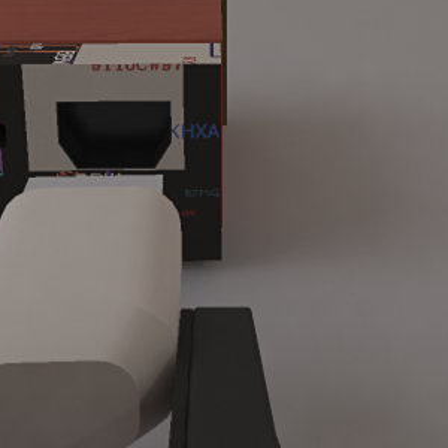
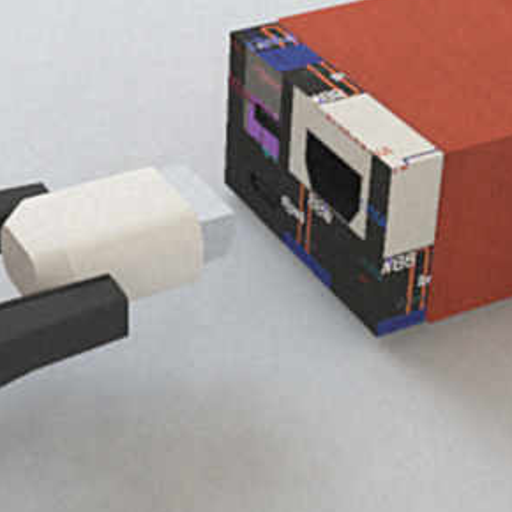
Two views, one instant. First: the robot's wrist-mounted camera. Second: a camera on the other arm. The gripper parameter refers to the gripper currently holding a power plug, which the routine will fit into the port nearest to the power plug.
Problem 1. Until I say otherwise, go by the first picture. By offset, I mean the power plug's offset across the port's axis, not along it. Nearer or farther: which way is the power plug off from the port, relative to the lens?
Nearer
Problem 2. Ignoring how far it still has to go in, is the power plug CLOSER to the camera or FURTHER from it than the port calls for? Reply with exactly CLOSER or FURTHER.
CLOSER
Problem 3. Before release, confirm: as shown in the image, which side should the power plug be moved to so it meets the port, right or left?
Left
